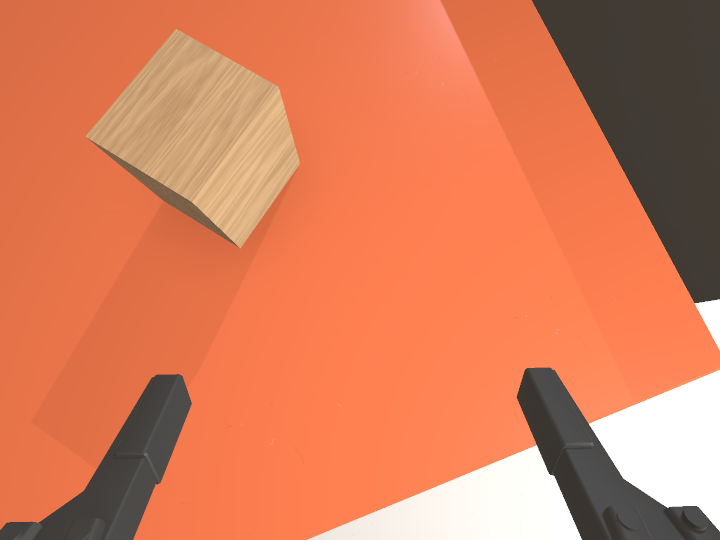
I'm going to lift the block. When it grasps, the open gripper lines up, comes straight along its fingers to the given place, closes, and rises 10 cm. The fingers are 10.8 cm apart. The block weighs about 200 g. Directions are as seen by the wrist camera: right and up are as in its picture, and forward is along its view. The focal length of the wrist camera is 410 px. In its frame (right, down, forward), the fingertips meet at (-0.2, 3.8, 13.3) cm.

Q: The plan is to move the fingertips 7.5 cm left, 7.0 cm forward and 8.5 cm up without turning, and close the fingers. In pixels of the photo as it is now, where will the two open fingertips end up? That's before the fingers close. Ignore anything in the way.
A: (95, 175) and (313, 173)

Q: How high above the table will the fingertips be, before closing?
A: 6.5 cm

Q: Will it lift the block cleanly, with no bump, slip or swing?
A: No
